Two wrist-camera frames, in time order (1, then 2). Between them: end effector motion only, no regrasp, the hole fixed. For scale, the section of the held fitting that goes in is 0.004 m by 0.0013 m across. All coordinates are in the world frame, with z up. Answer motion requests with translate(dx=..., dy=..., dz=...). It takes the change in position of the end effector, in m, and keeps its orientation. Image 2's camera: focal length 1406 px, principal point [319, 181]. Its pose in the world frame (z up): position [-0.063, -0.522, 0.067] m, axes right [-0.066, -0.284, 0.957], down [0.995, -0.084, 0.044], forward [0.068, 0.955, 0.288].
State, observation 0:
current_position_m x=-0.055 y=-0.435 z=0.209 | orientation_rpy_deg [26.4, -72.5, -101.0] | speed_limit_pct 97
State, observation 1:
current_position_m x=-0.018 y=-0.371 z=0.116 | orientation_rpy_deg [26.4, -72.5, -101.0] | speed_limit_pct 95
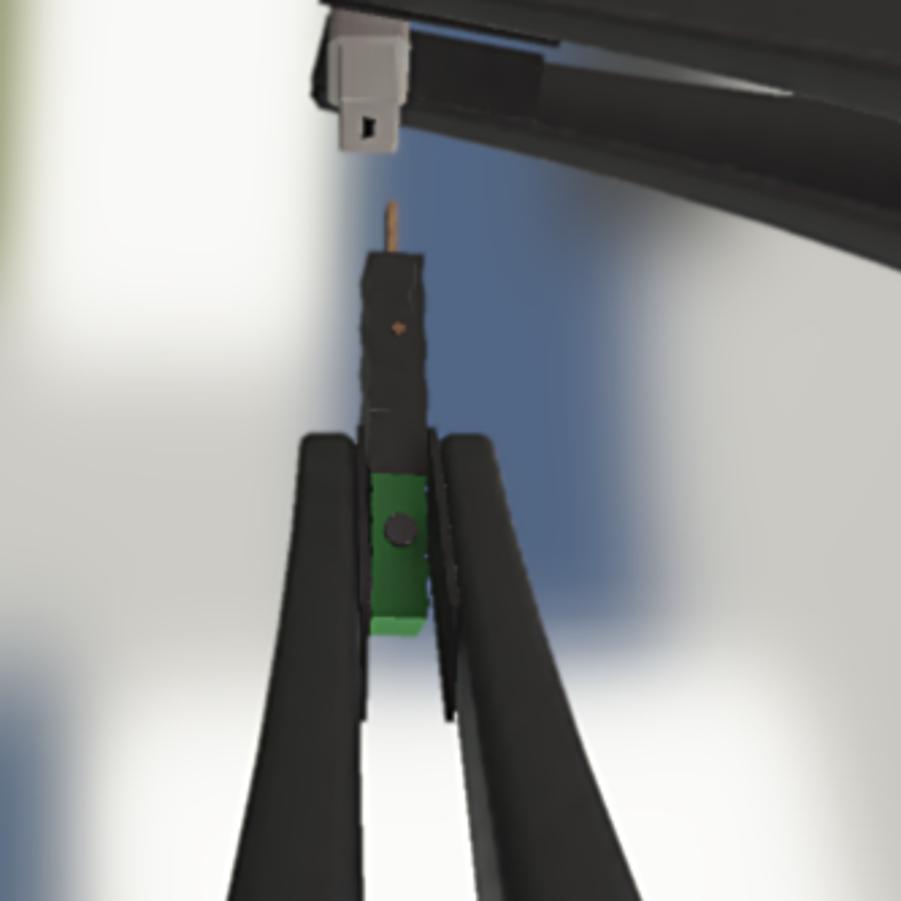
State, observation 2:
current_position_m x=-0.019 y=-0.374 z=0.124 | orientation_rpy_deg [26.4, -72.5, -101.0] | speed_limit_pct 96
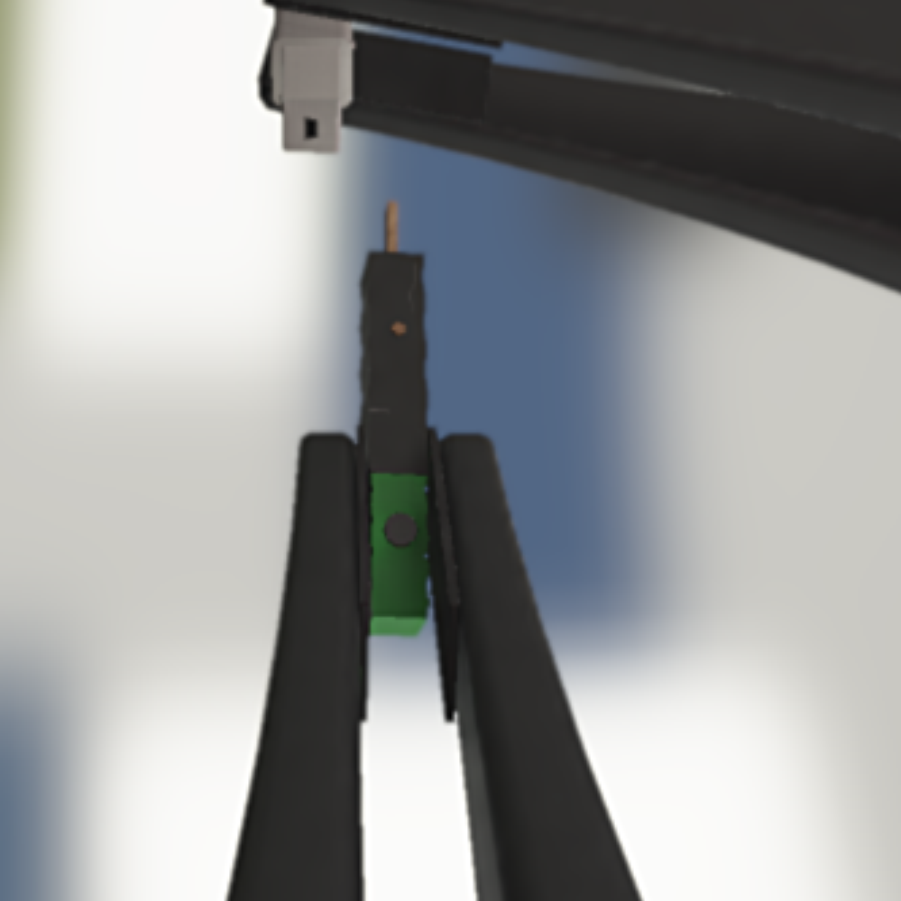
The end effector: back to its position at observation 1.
translate(dx=0.001, dy=0.003, dz=-0.008)

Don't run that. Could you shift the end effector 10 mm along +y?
translate(dx=0.000, dy=0.010, dz=0.000)
